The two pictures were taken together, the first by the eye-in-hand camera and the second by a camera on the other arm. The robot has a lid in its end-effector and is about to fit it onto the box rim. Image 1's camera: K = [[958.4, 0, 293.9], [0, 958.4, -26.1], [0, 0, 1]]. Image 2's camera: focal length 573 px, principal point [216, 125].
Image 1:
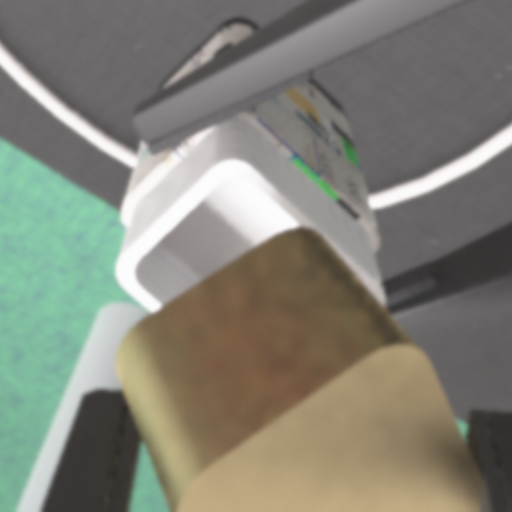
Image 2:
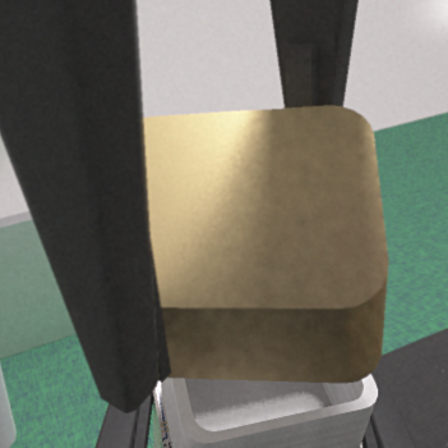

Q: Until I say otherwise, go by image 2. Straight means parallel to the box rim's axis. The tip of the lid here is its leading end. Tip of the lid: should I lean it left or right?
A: Left.

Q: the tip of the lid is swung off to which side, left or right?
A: right

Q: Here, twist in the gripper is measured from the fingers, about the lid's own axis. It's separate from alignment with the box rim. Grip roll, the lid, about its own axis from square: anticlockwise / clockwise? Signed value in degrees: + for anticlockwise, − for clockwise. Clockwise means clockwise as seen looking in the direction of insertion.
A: +28

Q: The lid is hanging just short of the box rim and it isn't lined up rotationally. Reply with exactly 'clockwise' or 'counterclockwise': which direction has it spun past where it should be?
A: clockwise

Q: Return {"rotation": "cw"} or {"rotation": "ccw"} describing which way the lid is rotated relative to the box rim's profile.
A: {"rotation": "cw"}

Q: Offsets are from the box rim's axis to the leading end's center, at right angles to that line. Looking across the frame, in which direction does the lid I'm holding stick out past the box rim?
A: To the left.

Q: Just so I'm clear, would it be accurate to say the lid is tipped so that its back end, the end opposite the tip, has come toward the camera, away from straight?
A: Yes

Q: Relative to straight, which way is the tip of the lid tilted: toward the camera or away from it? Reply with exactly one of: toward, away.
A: away

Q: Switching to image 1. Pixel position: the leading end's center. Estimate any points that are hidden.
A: [265, 377]

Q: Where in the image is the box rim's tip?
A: [252, 285]

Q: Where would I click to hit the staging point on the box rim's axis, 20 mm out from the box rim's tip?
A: [252, 356]

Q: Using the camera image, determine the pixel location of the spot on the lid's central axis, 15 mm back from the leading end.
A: [306, 447]

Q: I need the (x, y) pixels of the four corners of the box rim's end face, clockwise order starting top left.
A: [105, 271], [232, 150], [395, 300], [271, 413]

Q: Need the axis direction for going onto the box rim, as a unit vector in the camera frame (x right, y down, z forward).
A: [-0.05, -0.21, 0.98]

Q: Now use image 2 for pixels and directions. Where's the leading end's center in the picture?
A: [255, 284]

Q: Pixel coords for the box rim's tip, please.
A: [264, 354]

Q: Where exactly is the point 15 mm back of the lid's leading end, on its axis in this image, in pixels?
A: [243, 243]

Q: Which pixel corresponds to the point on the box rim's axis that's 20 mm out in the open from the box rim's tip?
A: [276, 286]

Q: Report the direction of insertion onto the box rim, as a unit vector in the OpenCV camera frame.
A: [-0.06, 0.85, 0.53]

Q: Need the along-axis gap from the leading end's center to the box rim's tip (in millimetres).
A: 20.4

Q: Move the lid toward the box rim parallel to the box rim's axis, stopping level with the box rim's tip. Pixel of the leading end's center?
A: [246, 354]

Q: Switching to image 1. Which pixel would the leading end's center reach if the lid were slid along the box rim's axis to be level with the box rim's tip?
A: [263, 303]
